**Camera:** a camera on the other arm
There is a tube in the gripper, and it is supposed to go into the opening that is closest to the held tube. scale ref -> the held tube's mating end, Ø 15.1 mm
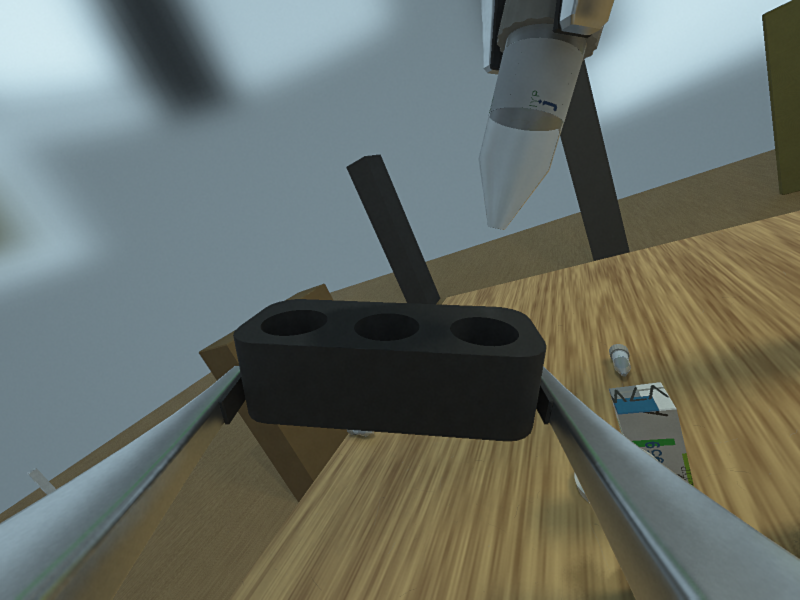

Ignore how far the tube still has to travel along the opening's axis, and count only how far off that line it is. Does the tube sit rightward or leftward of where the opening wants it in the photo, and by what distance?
Rightward, 0.6 mm
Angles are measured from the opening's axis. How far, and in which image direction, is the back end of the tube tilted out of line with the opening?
9° to the right
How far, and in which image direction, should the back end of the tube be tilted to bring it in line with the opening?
9° to the left
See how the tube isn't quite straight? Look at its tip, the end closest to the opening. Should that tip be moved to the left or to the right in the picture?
Right
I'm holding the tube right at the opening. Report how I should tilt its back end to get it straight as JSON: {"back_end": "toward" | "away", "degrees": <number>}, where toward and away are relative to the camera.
{"back_end": "toward", "degrees": 6}
